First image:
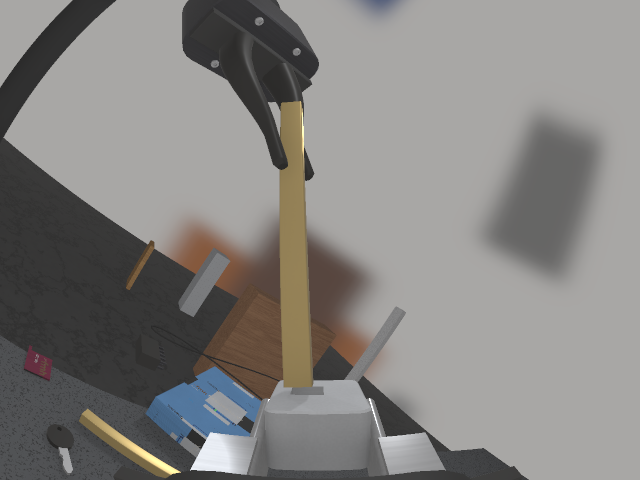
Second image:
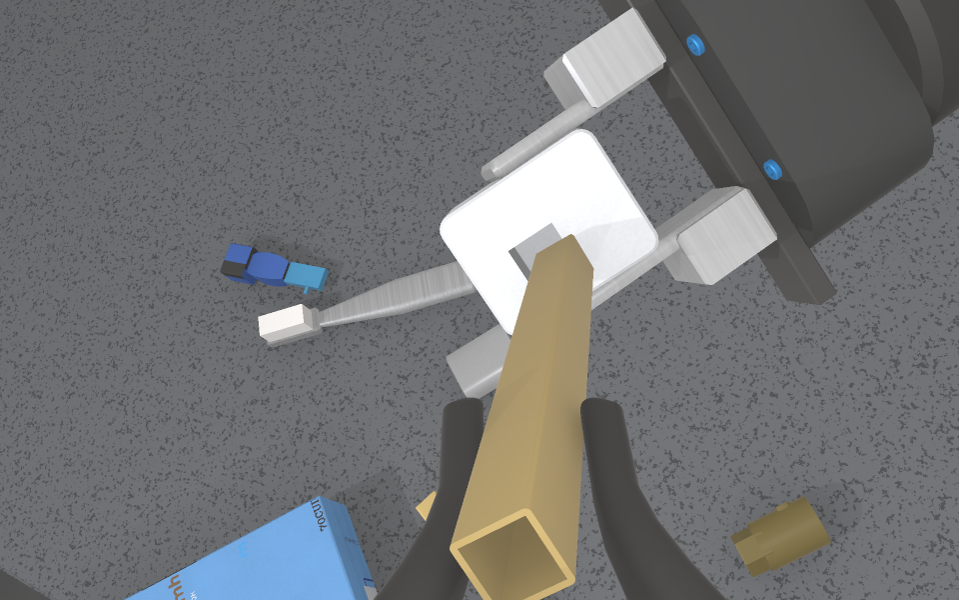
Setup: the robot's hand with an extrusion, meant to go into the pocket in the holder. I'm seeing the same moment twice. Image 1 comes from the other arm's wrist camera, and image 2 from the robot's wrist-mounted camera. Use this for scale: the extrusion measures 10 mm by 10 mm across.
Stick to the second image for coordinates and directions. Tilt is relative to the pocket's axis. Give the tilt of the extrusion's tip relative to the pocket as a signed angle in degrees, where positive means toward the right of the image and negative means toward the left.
+4.4°
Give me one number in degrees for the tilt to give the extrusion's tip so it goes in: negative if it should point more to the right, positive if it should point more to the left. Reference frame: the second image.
+4.4°
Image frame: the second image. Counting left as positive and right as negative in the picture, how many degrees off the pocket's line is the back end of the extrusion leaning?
4.4°
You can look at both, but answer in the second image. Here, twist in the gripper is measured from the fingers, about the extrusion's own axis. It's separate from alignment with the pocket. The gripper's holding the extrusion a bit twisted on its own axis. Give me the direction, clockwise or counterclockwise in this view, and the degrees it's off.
Counterclockwise, 32.2°
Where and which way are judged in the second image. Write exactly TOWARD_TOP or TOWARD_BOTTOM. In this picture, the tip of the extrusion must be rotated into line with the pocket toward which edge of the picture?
TOWARD_BOTTOM
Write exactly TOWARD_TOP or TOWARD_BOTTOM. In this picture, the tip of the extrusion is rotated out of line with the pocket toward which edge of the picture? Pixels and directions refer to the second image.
TOWARD_TOP
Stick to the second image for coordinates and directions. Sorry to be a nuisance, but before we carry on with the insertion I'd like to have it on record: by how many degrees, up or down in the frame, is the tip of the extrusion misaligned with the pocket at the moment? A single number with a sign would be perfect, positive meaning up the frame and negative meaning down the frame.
+6.3°
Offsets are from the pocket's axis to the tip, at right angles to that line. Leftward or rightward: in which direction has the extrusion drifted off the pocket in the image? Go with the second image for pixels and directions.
Rightward
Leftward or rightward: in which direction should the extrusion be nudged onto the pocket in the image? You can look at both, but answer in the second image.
Leftward
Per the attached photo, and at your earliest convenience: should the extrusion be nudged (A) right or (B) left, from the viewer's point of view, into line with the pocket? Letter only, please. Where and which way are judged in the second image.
B
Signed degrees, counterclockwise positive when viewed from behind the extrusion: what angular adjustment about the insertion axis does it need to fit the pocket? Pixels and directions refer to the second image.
+2.3
